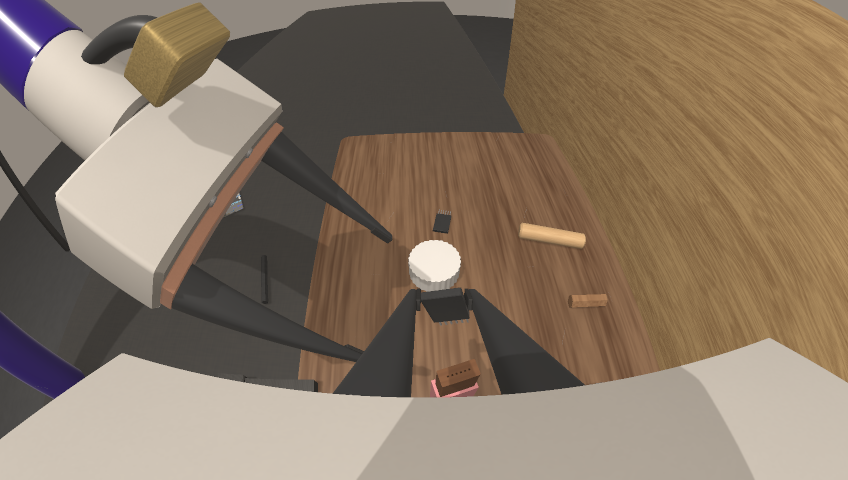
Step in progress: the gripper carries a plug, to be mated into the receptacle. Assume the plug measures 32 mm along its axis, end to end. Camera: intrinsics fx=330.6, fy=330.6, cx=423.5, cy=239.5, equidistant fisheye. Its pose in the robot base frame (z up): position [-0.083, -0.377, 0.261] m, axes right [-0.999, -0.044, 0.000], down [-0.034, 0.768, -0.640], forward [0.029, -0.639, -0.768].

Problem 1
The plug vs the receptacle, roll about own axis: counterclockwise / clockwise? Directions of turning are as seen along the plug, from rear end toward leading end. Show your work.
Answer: Across its leading end, its midline runs from (440,324) to (468,321)
Matched to the receptacle, that would run from (441,328) to (467,317)
So it's rolled about 18° clockwise
So: Clockwise
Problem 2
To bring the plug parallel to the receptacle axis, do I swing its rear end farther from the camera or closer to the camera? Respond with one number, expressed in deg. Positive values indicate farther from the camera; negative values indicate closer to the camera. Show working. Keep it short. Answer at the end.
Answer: Leading end at (454,323)
30 mm back along its center line: (441,295)
If it were straight, that would be at (460,290)
The difference has a component of 8.1 px closer to the camera
At about 2.2 px/mm, that's 8.1 / 2.2 = 3.7 mm
Its rear end leans asin(3.7 / 30) = 7° that way, so its leading end points farther from the camera
So: 7
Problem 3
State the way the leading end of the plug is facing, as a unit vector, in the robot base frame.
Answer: [-0.24, -0.07, -0.97]
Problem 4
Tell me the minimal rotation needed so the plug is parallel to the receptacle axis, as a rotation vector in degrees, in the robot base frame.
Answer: [4, -14, 0]
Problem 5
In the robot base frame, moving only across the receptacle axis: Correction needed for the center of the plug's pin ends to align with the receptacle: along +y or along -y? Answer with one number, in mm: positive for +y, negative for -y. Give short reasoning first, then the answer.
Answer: Move right ≈ 8.2 mm, along [-0.97, 0.22, 0.00]
Move farther from the camera ≈ -10.9 mm, along [-0.22, -0.97, 0.00]
y: 8.2 × 0.22 + -10.9 × -0.97 = 12.4 mm
So: 12.4
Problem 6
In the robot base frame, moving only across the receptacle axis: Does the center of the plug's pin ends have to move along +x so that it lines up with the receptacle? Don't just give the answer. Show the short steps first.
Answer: Move right ≈ 8.2 mm, along [-0.97, 0.22, 0.00]
Move farther from the camera ≈ -10.9 mm, along [-0.22, -0.97, 0.00]
x: 8.2 × -0.97 + -10.9 × -0.22 = -5.6 mm
So: No
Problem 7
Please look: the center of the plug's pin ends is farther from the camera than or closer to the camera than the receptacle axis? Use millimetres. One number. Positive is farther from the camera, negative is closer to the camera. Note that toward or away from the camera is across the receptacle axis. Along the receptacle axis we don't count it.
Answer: 10.9
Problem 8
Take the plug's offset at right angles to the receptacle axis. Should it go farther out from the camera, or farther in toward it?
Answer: Farther in toward the camera, 10.9 mm.
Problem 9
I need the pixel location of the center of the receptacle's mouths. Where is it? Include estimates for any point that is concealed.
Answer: (458,372)
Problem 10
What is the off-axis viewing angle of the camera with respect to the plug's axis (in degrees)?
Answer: 23°
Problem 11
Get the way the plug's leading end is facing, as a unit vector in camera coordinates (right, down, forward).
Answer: [0.25, 0.57, 0.78]
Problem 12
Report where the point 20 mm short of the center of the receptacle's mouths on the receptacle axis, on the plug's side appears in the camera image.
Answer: (462,361)
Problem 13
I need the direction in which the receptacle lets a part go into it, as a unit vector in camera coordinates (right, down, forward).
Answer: [0.00, 0.64, 0.77]
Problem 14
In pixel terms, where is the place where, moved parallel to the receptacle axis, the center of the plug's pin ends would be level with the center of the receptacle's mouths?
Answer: (448,352)
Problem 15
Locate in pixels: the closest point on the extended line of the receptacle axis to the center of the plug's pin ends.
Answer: (466,348)
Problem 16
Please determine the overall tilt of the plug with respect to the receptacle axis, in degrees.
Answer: 15°
